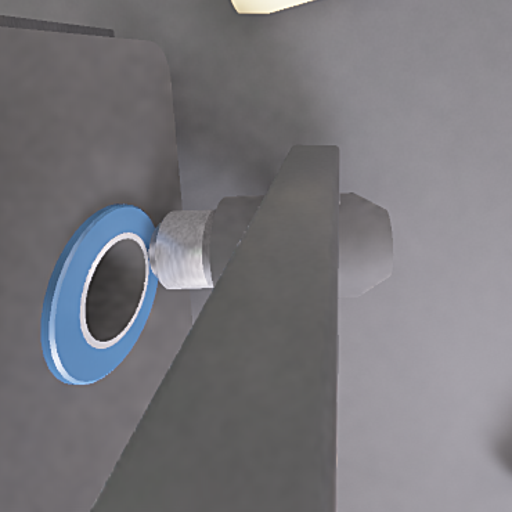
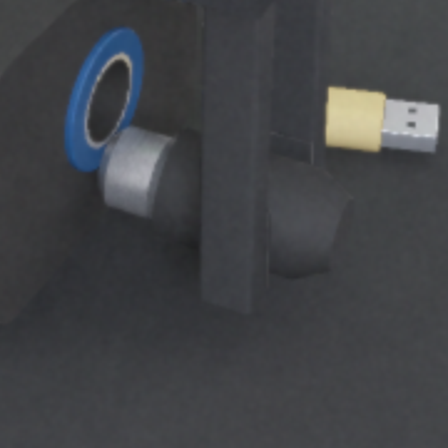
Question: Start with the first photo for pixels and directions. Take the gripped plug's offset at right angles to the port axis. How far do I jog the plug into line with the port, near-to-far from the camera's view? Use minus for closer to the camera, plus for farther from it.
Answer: -12.2 mm
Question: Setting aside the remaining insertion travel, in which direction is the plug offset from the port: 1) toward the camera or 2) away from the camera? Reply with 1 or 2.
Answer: 2
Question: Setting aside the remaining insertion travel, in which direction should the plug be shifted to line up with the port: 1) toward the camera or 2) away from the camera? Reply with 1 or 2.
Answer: 1
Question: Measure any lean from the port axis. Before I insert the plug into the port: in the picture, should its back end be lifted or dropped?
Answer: Dropped
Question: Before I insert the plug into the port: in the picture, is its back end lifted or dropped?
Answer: Lifted
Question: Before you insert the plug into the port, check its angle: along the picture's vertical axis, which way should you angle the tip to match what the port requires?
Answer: Up
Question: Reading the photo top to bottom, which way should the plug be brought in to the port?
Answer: Toward the bottom
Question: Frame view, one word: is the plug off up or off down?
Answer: up
